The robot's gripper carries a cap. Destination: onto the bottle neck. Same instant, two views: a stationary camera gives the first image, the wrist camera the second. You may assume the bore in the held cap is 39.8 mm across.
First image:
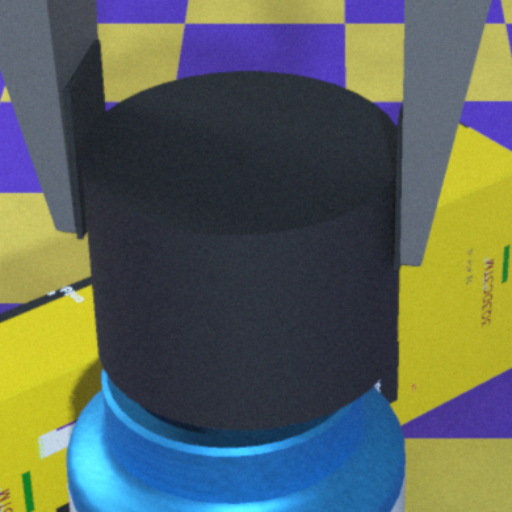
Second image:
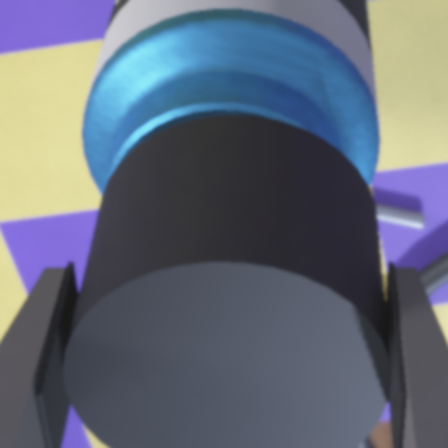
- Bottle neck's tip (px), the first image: [233, 366]
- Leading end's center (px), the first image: [247, 335]
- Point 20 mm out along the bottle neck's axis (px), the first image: [229, 252]
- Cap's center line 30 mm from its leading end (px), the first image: [242, 156]
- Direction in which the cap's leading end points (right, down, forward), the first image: [0.01, 0.84, 0.55]
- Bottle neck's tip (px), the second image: [226, 204]
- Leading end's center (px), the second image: [239, 227]
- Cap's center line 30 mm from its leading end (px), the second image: [228, 375]
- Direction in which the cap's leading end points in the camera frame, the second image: [0.00, -0.57, 0.82]
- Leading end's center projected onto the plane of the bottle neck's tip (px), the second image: [240, 203]
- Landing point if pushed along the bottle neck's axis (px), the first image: [248, 367]
